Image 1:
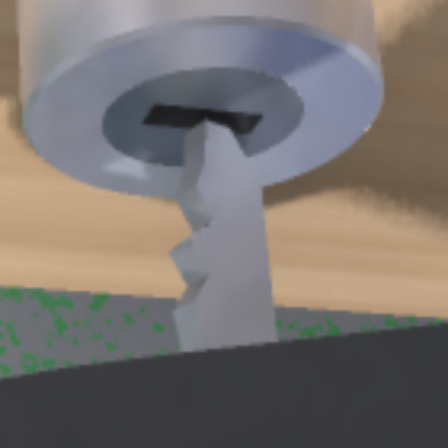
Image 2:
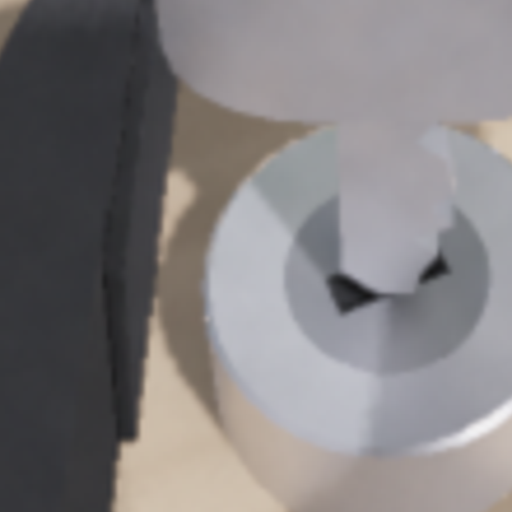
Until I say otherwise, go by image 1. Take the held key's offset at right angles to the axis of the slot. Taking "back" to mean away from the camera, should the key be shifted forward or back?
back

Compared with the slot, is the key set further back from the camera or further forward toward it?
Further forward

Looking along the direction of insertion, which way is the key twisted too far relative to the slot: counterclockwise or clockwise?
clockwise
